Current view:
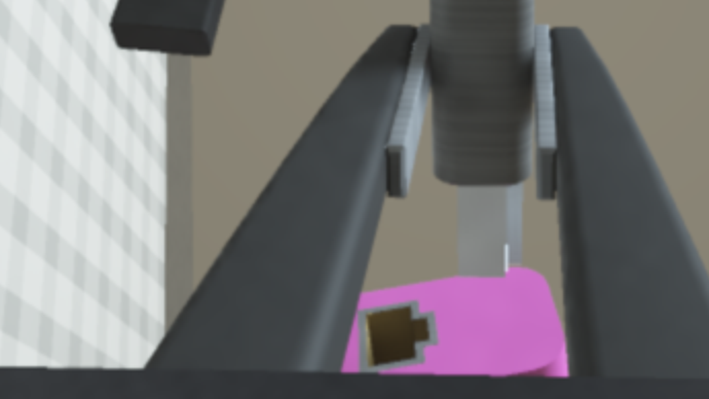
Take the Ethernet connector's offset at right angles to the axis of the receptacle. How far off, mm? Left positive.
-14.8 mm

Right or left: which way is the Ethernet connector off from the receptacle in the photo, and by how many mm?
Right, 14.8 mm

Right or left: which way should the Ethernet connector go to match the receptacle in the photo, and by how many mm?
Left, 14.8 mm

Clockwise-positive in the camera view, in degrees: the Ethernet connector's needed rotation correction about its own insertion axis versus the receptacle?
-9.8°

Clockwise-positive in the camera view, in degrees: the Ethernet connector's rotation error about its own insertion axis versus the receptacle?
9.8°

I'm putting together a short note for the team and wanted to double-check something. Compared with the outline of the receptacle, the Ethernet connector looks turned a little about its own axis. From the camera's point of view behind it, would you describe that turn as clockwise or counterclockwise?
Clockwise

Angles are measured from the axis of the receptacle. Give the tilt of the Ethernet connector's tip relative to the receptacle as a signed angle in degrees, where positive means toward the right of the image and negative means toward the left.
-5.8°

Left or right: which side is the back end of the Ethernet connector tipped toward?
Right

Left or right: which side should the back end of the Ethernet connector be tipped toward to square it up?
Left
